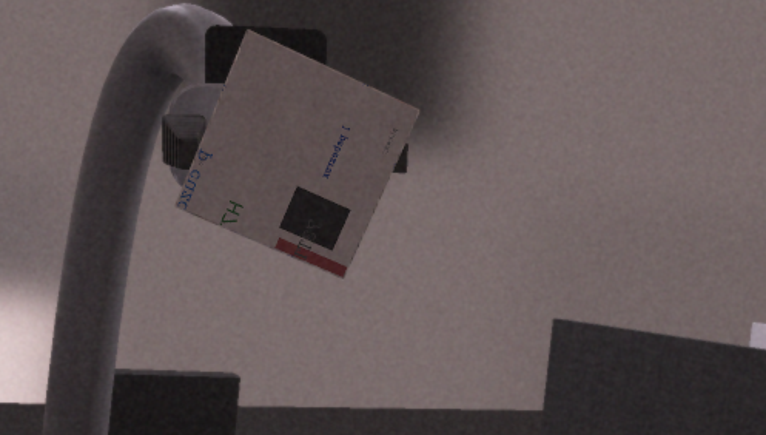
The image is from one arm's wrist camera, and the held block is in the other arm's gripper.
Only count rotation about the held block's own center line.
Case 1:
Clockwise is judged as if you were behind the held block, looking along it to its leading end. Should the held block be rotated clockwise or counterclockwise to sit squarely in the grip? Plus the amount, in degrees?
Clockwise, 23 degrees

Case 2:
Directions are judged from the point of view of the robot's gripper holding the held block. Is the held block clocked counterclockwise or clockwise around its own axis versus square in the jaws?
Counterclockwise

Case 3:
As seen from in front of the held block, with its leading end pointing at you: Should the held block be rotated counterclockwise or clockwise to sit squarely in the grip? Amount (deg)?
Counterclockwise, 23 degrees

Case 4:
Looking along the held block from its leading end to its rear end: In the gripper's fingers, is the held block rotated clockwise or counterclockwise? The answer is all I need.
Clockwise
